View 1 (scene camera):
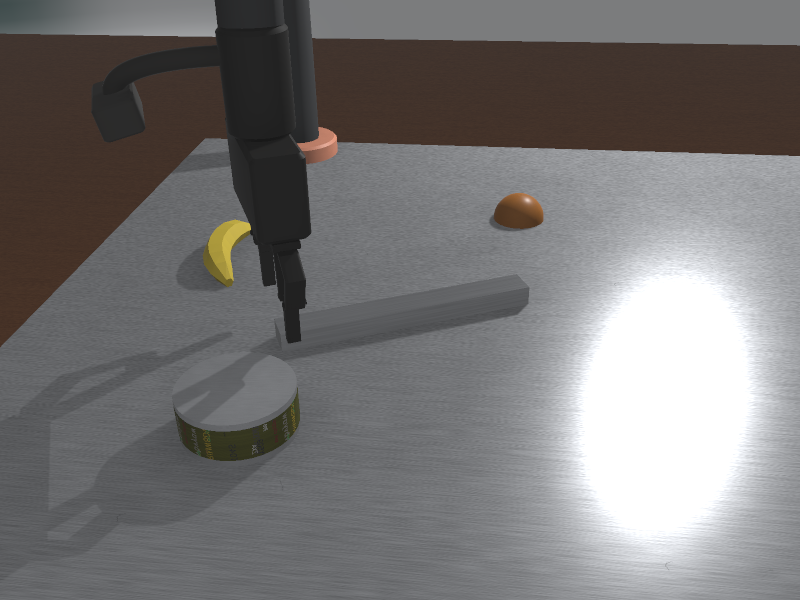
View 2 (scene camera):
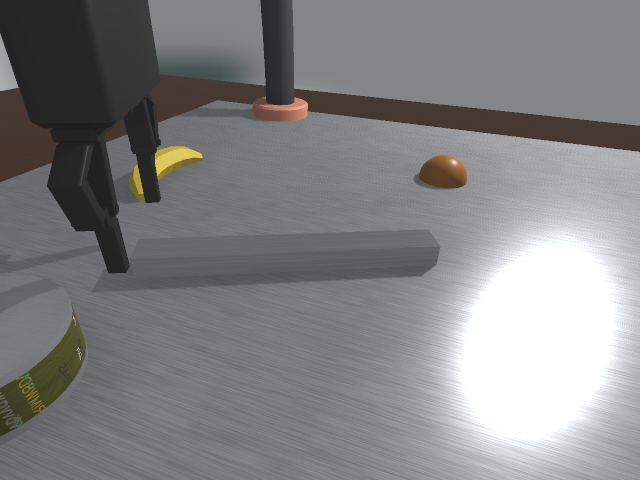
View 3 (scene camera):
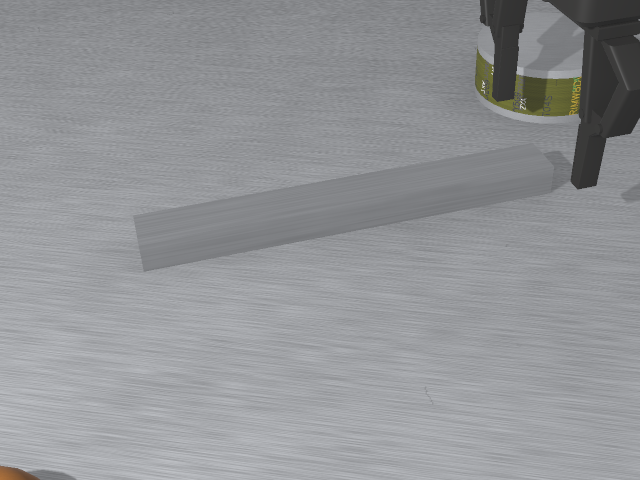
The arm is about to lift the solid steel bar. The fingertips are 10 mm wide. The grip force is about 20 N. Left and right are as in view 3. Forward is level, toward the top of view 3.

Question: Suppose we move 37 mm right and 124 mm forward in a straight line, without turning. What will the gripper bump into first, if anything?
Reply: The can
